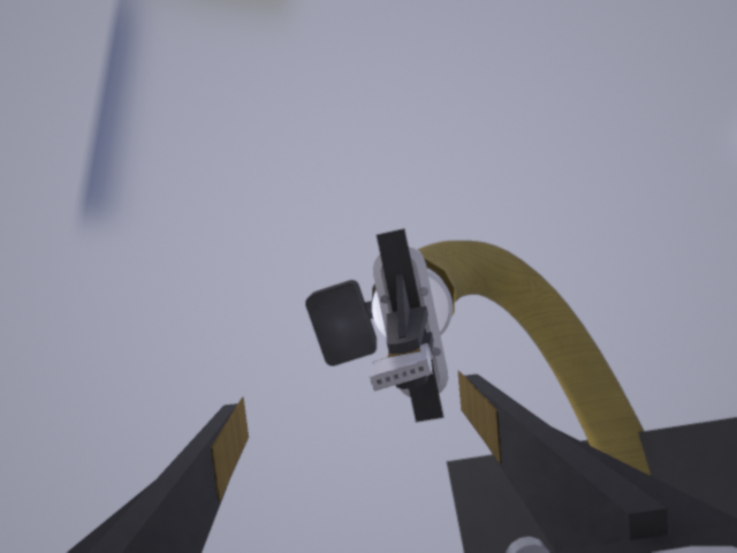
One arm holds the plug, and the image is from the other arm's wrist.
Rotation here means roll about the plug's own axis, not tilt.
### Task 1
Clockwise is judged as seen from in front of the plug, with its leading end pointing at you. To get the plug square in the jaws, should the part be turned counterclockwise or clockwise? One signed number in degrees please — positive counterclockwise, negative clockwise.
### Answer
-7.3
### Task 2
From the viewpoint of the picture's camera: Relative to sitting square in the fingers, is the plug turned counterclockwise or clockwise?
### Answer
Counterclockwise
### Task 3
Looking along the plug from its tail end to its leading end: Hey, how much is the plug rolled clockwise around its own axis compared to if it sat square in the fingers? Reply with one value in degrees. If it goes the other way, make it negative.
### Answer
+7.3
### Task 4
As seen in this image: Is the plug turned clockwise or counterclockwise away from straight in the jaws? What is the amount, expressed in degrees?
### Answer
Counterclockwise, 7.3 degrees
